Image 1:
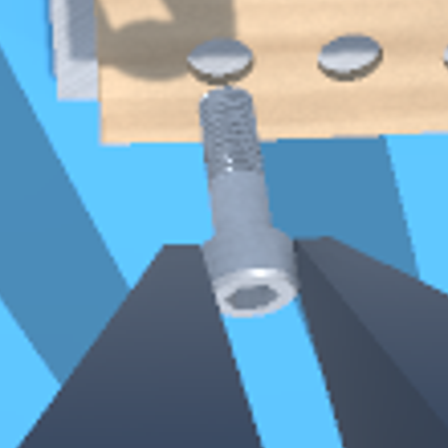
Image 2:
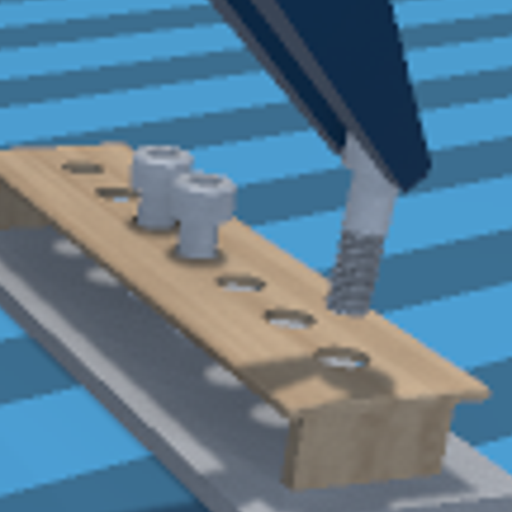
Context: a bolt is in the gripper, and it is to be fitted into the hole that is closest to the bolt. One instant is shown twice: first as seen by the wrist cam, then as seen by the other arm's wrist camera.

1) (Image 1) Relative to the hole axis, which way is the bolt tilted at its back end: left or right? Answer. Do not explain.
right
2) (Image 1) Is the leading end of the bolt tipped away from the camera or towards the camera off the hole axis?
towards
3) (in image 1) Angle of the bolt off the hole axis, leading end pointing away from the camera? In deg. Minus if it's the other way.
-6
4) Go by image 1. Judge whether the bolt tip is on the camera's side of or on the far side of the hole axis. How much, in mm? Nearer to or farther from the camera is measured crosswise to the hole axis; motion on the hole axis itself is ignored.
camera's side, 0.7 mm
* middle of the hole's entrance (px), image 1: (221, 62)
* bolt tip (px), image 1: (225, 101)
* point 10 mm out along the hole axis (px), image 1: (227, 130)
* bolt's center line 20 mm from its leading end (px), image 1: (247, 264)
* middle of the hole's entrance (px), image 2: (342, 356)
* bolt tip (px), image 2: (345, 310)
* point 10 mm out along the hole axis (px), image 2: (354, 284)
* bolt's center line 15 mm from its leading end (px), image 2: (372, 196)
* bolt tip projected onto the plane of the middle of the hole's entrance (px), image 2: (337, 357)
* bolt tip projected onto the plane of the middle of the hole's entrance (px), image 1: (221, 58)
